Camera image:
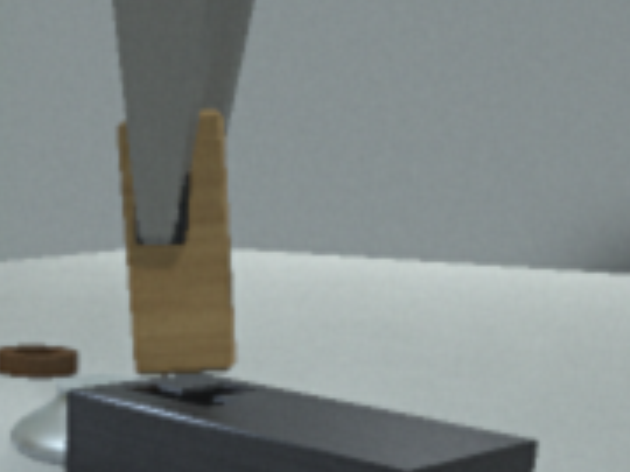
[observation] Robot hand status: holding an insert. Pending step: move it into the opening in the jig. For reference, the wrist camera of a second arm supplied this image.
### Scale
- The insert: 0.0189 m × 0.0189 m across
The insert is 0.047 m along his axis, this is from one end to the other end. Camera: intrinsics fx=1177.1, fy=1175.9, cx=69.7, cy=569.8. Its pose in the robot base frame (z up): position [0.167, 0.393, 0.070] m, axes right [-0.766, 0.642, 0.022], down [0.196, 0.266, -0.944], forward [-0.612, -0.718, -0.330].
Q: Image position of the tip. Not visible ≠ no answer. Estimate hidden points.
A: [192, 368]

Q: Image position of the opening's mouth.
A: [204, 391]

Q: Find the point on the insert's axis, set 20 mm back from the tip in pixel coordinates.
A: [185, 265]

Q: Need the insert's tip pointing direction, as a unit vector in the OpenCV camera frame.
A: [0.09, 0.96, 0.27]

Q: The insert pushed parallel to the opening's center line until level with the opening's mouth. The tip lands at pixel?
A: [190, 389]

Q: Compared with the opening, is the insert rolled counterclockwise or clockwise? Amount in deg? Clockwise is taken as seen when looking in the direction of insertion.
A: Counterclockwise, 34 degrees

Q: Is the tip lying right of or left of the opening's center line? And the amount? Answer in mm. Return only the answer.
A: Left, 2.7 mm

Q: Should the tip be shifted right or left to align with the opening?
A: Right

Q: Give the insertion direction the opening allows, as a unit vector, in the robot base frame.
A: [0.00, 0.00, -1.00]

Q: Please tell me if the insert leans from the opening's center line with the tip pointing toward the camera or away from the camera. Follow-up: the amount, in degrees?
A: Toward, 3 degrees

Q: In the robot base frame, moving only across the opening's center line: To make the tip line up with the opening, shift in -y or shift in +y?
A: +y

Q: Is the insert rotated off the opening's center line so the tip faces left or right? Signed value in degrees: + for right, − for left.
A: +7

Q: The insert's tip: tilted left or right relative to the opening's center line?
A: Right

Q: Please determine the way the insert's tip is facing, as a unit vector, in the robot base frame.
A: [-0.05, 0.12, -0.99]

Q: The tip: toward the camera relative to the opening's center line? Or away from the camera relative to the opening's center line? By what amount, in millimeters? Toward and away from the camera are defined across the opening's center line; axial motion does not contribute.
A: Can't tell exactly from this view: probably between 2.0 mm toward and 14.0 mm away. A closer look or another angle would help.
